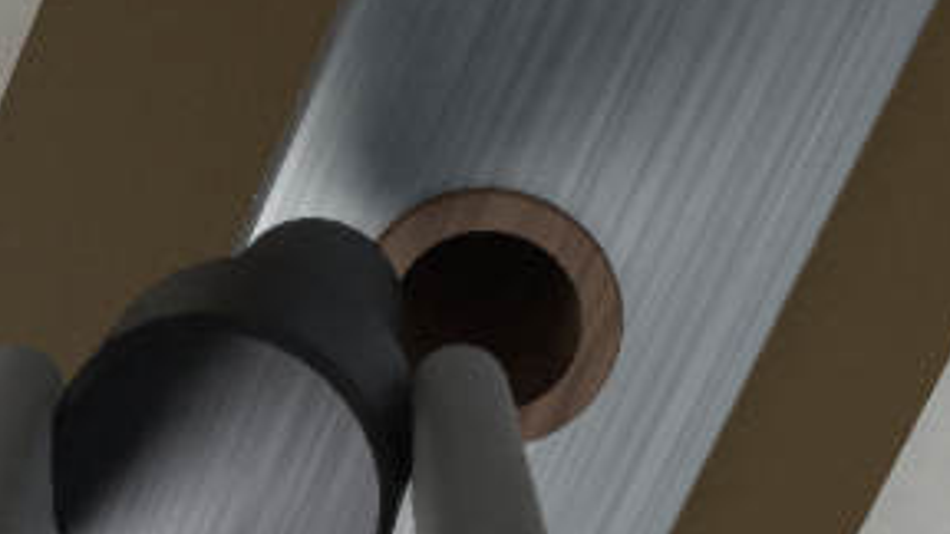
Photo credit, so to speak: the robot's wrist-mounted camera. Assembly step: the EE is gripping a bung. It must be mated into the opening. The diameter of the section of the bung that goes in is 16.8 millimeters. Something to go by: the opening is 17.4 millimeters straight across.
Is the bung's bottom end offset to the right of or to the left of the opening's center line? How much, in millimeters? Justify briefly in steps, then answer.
Tip at (315, 302), opening at (486, 322)
Gap along the axis ≈ 18.0 mm
Pushed straight in, it lands at (329, 239)
Its miss has a component of 163.1 px to the left
Scale that way ≈ 11.1 px/mm
Offset = 163.1 / 11.1 = 14.7 mm
Answer: 14.7 mm left

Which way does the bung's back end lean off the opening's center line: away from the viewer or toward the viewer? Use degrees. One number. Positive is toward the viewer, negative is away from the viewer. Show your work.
Tip at (315, 302)
30 mm back along its center line: (241, 440)
If it were straight, that would be at (285, 442)
The difference has a component of 3.2 px away from the viewer
At about 13.76 px/mm, that's 3.2 / 13.76 = 0.2 mm
Its back end leans asin(0.2 / 30) = 0° that way
Answer: 0

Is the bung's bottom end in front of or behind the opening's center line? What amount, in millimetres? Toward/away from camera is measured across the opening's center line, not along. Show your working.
Tip at (315, 302), opening at (486, 322)
Gap along the axis ≈ 18.0 mm
Pushed straight in, it lands at (329, 239)
Its miss has a component of 67.6 px toward the viewer
Scale that way ≈ 10.6 px/mm
Offset = 67.6 / 10.6 = 6.4 mm
Answer: 6.4 mm in front

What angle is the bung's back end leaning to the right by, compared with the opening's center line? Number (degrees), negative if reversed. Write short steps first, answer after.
Tip at (315, 302)
30 mm back along its center line: (241, 440)
If it were straight, that would be at (285, 442)
The difference has a component of 43.9 px to the left
At about 14.59 px/mm, that's 43.9 / 14.59 = 3.0 mm
Its back end leans asin(3.0 / 30) = 6° that way, so its tip points to the right
Answer: -6
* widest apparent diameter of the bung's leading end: 178 px
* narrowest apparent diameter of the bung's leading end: 165 px
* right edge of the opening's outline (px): (582, 331)
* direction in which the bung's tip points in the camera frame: [0.17, -0.19, 0.97]
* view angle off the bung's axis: 21°
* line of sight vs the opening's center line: 19°
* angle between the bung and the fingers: 10°
